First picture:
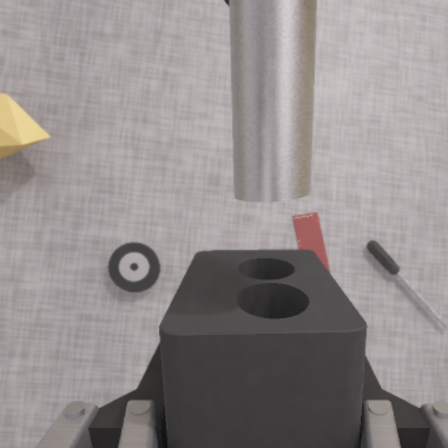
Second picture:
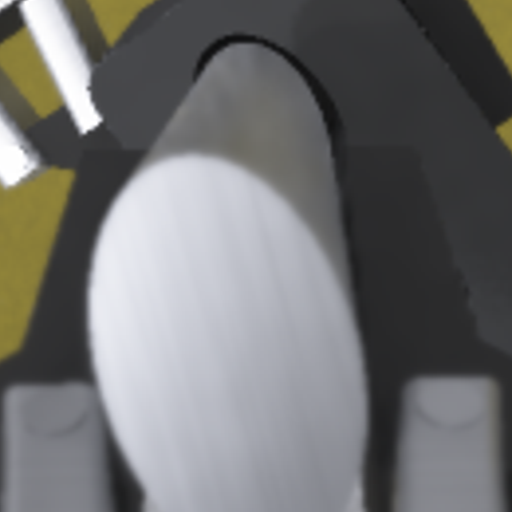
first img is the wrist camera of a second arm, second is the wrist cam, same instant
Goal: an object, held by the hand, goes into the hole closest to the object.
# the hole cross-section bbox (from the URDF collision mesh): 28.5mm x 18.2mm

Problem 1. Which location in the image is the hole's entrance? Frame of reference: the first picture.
(272, 298)
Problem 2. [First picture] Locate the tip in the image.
(273, 193)
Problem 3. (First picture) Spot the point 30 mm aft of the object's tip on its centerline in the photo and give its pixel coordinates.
(274, 47)
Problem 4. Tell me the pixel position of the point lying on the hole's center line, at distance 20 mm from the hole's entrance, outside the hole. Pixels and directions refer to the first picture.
(272, 218)
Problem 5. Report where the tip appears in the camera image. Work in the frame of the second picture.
(263, 146)
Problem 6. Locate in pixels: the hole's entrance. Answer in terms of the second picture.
(270, 121)
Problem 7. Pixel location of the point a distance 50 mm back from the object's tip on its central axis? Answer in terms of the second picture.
(250, 227)
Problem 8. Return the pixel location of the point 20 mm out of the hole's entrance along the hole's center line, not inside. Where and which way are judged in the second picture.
(272, 148)
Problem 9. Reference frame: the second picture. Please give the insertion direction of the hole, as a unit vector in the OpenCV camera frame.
[-0.01, -0.06, 1.00]
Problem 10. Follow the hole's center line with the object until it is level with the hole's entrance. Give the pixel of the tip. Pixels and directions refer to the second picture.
(262, 111)
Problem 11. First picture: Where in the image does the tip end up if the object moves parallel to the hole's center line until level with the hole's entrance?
(273, 301)
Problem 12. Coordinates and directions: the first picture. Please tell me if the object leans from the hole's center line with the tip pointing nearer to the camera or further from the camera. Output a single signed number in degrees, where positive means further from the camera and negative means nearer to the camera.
3
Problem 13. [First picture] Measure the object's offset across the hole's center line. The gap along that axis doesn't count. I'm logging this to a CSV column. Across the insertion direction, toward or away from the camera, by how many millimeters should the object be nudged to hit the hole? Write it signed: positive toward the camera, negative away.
-1.9
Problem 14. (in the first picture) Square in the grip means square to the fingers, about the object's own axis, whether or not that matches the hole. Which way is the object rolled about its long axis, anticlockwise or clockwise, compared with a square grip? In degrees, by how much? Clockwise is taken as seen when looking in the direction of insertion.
Anticlockwise, 15°
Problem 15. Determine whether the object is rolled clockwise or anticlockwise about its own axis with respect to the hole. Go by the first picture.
Clockwise
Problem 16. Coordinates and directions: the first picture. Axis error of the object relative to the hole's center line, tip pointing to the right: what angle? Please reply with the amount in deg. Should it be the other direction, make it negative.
0
